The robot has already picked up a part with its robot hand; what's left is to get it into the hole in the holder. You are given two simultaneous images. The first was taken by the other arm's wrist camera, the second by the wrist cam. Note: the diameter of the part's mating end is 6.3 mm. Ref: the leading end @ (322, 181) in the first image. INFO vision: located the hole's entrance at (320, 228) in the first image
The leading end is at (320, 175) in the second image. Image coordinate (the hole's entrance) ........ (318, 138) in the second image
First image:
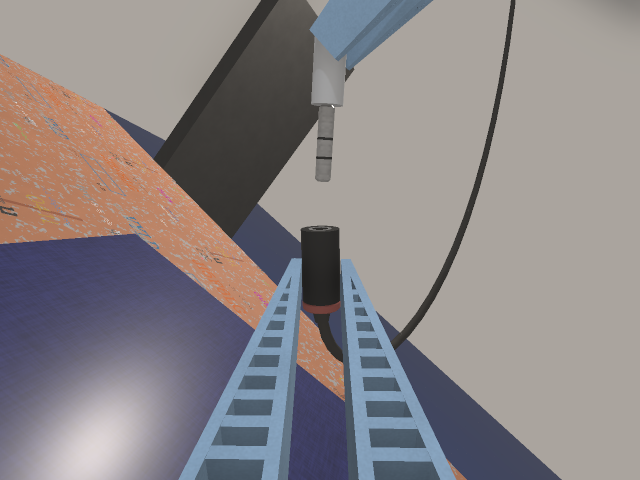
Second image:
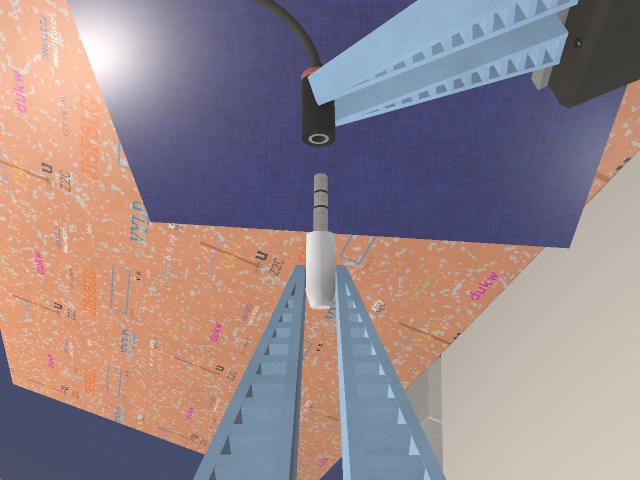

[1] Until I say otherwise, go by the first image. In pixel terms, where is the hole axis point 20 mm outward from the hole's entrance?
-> (319, 180)
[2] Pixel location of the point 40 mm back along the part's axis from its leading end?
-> (328, 78)
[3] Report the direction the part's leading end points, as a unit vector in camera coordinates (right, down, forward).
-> [-0.06, 0.98, 0.19]
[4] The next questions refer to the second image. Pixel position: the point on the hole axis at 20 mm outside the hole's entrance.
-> (319, 177)
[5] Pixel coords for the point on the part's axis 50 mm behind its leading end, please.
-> (320, 280)
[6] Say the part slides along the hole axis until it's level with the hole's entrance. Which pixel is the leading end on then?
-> (320, 137)
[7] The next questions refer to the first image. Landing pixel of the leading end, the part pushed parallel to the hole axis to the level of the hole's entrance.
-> (323, 229)
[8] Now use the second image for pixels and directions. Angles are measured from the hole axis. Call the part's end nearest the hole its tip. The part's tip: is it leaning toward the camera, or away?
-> away
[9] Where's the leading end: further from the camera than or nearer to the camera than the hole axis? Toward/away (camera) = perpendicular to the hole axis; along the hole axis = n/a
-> nearer
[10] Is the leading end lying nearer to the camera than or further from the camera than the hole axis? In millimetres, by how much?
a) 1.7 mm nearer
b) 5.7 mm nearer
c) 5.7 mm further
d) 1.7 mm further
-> a
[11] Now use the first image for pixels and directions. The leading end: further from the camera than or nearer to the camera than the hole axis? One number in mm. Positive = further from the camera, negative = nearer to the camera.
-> -1.2
